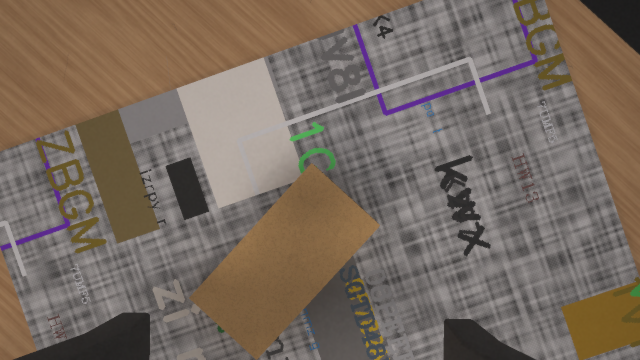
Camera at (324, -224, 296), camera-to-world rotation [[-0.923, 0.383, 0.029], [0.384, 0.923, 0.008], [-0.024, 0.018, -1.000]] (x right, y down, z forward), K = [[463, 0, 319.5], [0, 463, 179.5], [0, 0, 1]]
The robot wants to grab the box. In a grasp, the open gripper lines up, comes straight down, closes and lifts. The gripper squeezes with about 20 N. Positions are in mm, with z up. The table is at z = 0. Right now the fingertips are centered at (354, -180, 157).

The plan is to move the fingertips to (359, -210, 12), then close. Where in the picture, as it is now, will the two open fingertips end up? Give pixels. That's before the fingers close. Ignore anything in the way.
(214, 212) and (359, 215)

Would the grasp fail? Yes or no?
Yes
